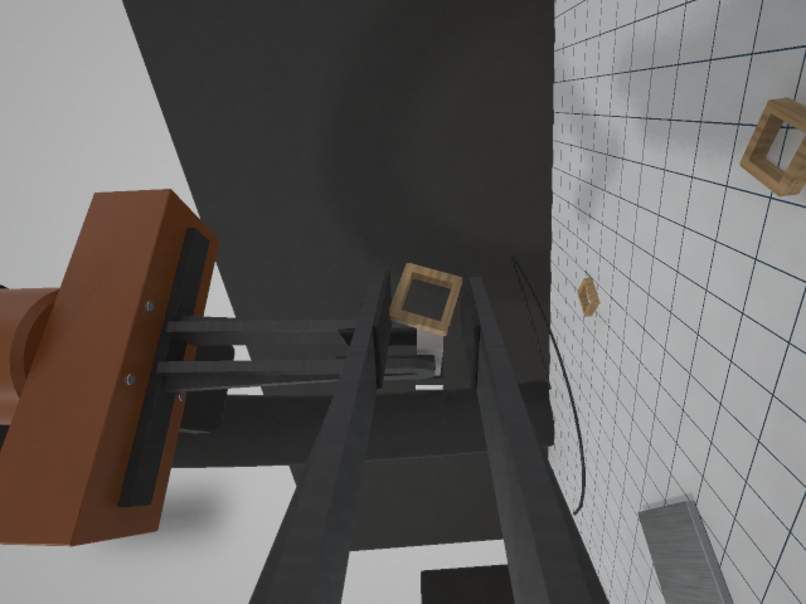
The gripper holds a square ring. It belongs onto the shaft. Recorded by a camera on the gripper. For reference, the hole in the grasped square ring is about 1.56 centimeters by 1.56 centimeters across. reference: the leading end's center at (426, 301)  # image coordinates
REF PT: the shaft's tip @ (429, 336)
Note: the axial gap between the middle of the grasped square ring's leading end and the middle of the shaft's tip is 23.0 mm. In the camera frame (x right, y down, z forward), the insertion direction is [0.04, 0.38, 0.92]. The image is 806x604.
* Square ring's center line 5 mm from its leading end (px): (426, 296)
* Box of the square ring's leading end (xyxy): [388, 268, 462, 337]
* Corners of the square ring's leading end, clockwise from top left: (407, 268), (462, 284), (446, 337), (388, 320)
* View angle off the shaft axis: 19°
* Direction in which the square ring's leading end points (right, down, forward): [0.04, 0.38, 0.92]
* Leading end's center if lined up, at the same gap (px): (430, 316)
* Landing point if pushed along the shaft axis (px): (426, 323)
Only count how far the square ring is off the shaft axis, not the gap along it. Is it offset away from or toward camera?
Away
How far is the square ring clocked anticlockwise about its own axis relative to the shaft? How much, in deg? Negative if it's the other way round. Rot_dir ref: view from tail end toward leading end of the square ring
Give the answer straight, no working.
-18
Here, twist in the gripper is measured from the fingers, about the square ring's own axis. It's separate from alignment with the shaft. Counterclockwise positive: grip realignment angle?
+18°
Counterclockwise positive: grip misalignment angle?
-18°
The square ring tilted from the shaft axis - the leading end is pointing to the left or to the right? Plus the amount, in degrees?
0°
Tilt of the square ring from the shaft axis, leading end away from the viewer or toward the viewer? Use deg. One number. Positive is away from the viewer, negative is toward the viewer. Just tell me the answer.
0
